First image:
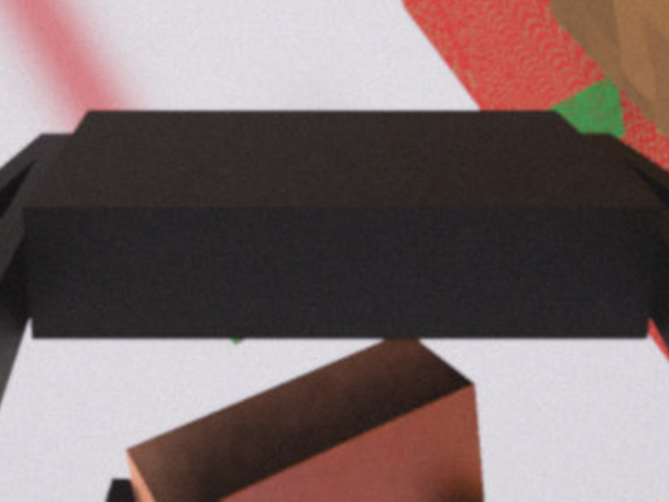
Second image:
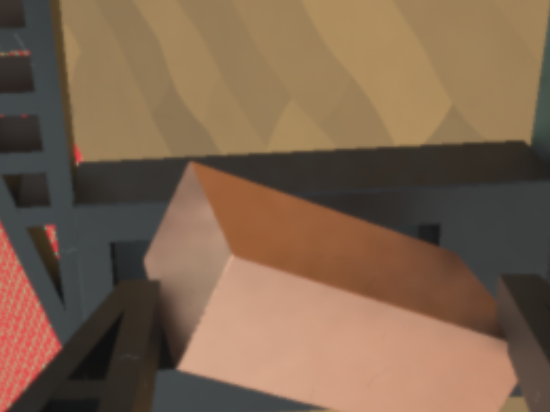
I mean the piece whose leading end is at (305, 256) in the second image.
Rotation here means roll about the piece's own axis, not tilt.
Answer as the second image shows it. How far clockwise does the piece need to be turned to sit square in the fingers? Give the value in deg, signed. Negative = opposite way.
-27
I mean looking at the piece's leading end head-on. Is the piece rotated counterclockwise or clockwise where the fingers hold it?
counterclockwise
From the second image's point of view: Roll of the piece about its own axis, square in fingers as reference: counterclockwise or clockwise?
clockwise
